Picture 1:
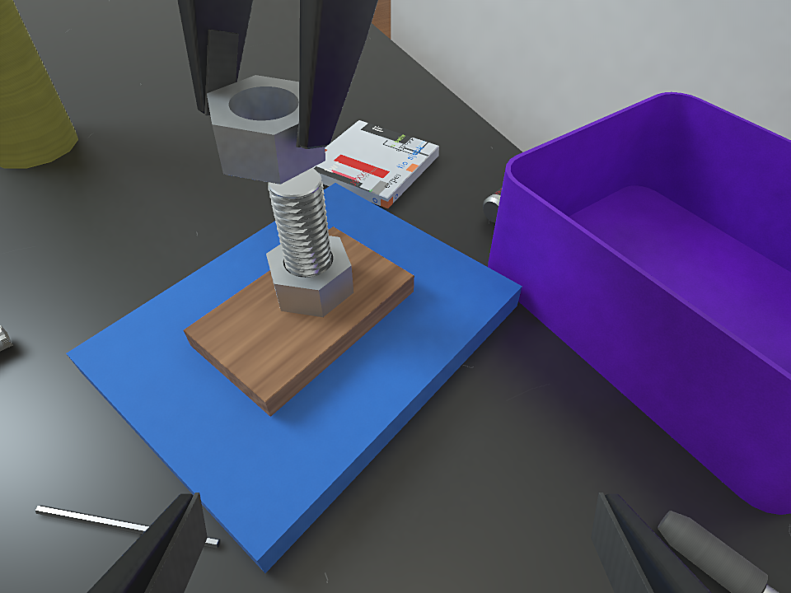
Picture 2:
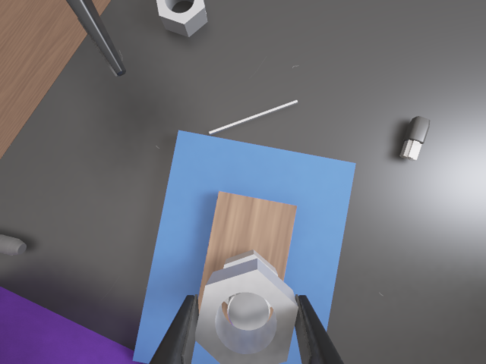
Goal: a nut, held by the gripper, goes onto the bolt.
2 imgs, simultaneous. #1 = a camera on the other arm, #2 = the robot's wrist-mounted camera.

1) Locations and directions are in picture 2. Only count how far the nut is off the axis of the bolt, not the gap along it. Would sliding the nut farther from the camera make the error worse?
No
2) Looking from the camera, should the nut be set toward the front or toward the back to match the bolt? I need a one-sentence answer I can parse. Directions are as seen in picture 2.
It should be set toward the back.
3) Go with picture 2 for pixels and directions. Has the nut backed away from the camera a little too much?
No
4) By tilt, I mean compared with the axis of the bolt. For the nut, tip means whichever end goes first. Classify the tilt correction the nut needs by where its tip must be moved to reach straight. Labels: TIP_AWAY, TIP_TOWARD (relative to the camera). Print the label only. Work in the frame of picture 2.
TIP_AWAY
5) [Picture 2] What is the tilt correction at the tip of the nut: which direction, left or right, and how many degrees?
Left, 2°
